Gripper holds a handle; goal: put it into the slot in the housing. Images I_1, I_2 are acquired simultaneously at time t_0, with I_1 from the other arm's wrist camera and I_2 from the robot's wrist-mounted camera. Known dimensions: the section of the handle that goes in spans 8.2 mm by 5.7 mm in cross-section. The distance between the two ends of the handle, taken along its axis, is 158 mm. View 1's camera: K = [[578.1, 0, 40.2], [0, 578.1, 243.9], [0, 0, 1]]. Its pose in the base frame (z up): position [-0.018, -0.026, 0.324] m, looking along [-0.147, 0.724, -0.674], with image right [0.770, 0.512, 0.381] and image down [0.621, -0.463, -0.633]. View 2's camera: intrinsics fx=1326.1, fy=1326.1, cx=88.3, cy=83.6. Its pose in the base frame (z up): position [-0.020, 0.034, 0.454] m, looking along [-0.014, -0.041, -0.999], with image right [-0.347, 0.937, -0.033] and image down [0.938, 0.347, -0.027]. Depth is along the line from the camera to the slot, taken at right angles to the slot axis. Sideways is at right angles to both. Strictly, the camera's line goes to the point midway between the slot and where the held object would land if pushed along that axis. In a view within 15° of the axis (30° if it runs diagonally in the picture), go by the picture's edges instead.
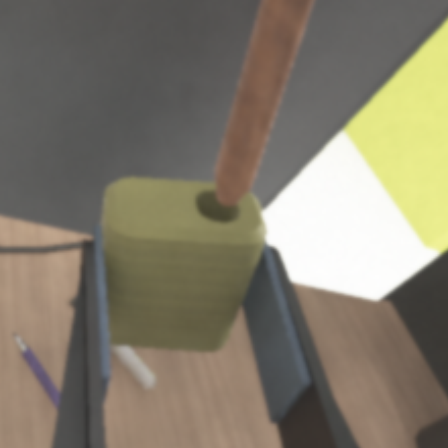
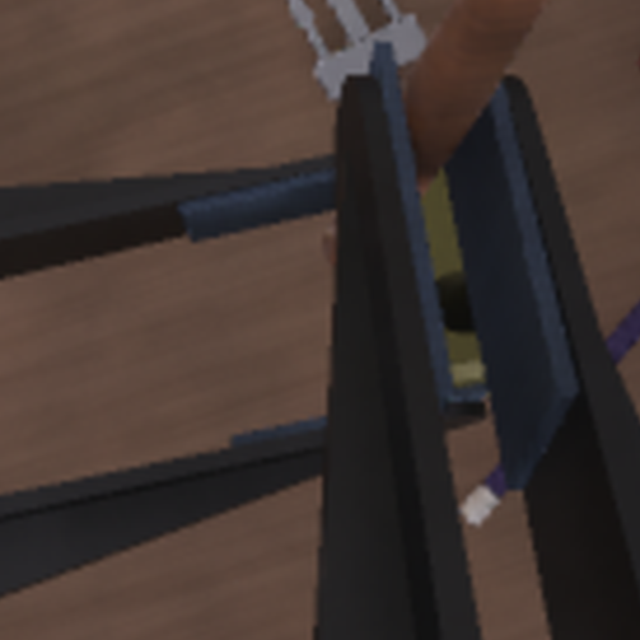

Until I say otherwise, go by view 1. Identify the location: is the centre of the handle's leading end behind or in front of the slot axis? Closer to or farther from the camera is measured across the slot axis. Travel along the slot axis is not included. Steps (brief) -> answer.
View 1: leading end at (226, 197), slot at (217, 205)
View 2: leading end at (347, 254), slot at (469, 301)
Let g be the gap along the axis, d the offset away from view 1's camera, and s the offset to the right in view 1
s ≈ 1.3 mm
In view 1 it looks 1.8 mm out along the axis: 0.82 g + 0.57 d = 1.8
In view 2 it looks -15.2 mm across the axis (down is positive): 0.79 d + 0.61 s = -15.2
Solving: g = 16.3 mm, d = -20.2 mm
Answer: In front
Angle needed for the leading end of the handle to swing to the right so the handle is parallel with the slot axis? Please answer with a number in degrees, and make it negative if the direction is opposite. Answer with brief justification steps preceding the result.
Leading end at (226, 197)
30 mm back along its center line: (279, 25)
If it were straight, that would be at (278, 25)
The difference has a component of 0.9 px to the right
At about 7.47 px/mm, that's 0.9 / 7.47 = 0.1 mm
Its rear end leans asin(0.1 / 30) = 0° that way
Answer: 0
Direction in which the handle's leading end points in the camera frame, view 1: [-0.03, 0.75, 0.66]
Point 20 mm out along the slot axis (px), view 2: (507, 264)
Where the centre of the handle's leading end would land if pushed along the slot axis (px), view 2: (329, 284)
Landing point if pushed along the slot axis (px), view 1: (206, 265)
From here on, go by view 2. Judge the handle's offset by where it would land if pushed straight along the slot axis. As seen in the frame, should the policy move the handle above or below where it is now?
Below
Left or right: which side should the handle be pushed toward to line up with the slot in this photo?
right
